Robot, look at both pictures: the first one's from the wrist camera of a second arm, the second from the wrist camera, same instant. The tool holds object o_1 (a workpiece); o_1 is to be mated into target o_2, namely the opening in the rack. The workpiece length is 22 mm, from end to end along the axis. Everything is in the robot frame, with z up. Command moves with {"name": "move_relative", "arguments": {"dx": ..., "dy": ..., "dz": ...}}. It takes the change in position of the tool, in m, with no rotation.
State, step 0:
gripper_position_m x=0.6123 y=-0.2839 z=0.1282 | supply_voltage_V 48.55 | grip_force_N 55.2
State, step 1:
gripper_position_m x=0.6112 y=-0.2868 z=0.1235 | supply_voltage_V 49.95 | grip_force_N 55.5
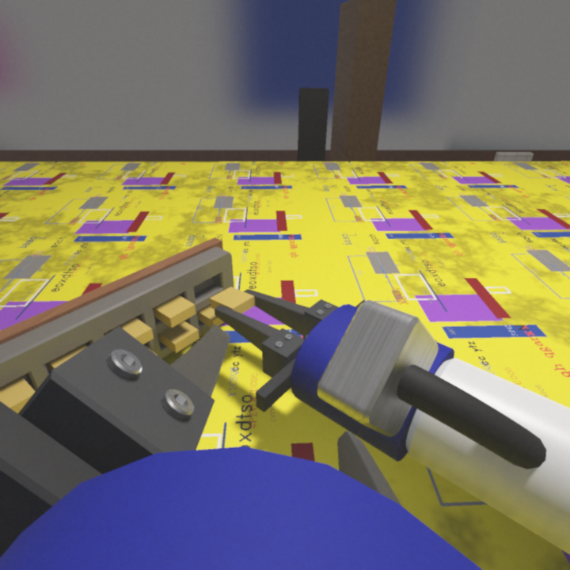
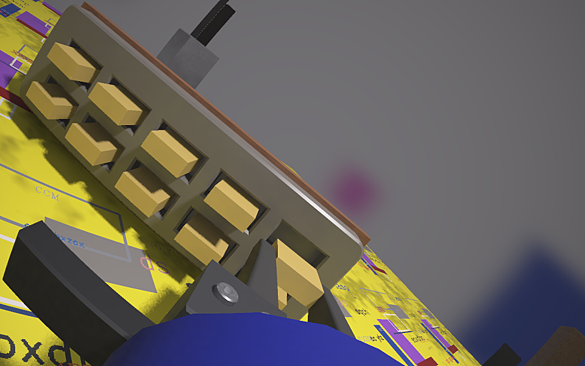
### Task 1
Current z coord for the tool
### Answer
0.1235
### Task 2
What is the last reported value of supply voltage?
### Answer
49.95 V
